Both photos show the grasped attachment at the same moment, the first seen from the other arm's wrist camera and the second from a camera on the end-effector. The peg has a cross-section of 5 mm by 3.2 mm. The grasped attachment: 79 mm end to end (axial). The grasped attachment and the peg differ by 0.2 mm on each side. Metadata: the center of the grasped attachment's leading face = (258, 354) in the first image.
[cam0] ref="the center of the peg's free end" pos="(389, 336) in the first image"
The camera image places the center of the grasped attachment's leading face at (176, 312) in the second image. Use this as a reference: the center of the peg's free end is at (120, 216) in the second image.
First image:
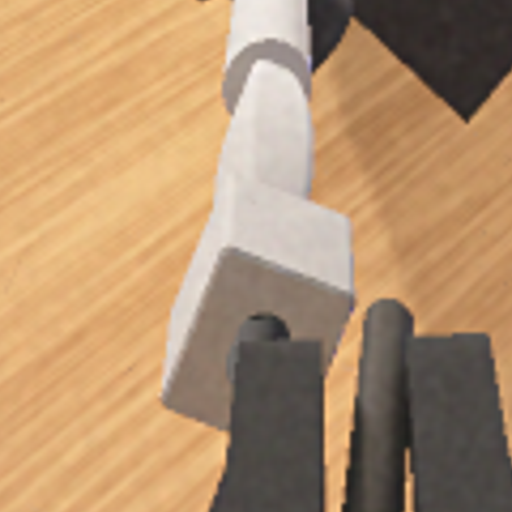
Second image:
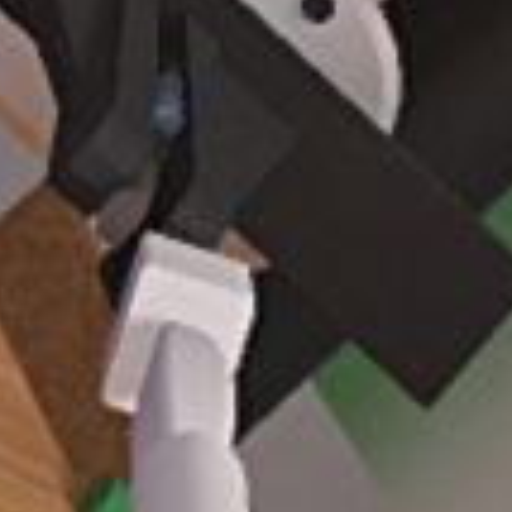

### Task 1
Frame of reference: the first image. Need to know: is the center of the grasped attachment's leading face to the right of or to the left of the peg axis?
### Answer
Left
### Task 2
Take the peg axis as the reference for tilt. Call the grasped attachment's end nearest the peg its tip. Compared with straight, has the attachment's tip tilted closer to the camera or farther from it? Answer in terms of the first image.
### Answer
Closer to the camera.
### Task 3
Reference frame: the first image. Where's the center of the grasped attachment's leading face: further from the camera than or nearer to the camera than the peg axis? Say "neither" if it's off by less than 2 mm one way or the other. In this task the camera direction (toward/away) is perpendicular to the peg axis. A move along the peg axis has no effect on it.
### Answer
Further
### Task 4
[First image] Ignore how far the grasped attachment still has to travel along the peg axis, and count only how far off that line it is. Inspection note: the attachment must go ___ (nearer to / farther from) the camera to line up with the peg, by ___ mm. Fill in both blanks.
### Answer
Nearer to, 3.7 mm
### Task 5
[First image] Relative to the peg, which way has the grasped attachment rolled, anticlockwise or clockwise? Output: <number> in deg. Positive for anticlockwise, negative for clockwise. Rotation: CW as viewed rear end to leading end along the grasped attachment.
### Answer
+24
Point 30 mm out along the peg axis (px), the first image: (412, 82)
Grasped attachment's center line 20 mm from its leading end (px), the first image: (264, 173)
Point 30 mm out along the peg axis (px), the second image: (79, 310)
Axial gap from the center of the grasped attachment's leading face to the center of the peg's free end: 1.0 mm
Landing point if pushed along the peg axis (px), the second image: (177, 309)
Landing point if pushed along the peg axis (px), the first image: (256, 364)
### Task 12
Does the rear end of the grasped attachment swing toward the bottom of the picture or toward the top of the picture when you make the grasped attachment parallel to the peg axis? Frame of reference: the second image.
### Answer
Up
